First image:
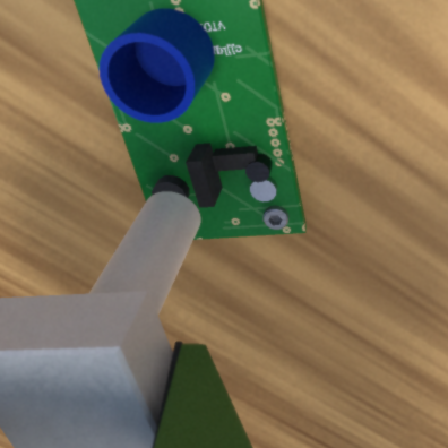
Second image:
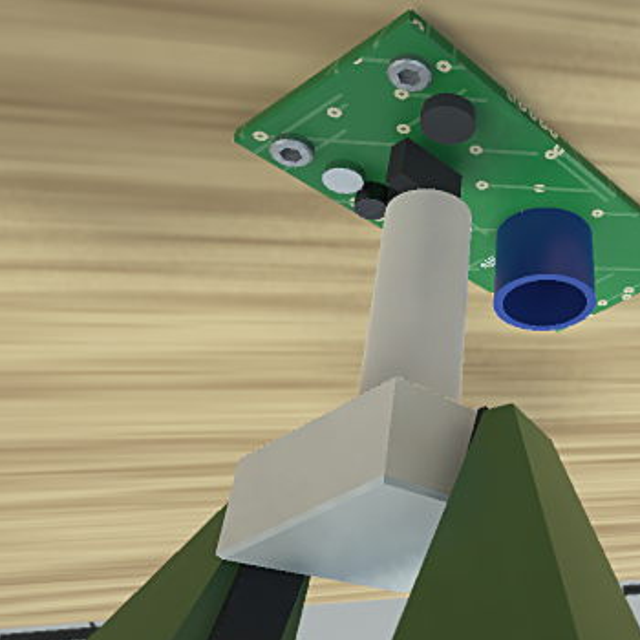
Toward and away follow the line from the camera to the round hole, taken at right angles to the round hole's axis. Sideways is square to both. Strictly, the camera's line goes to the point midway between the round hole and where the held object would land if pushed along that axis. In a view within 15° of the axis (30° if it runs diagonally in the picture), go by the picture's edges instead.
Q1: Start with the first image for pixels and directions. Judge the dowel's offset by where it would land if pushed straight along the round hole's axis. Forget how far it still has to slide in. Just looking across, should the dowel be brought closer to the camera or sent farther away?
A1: closer

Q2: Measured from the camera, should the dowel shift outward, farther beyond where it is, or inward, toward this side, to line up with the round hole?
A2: Inward

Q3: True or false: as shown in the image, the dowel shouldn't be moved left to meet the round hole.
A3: False

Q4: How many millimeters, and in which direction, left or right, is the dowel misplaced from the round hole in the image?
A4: 16.3 mm, right

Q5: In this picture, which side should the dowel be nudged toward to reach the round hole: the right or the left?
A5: It should be nudged toward the left.
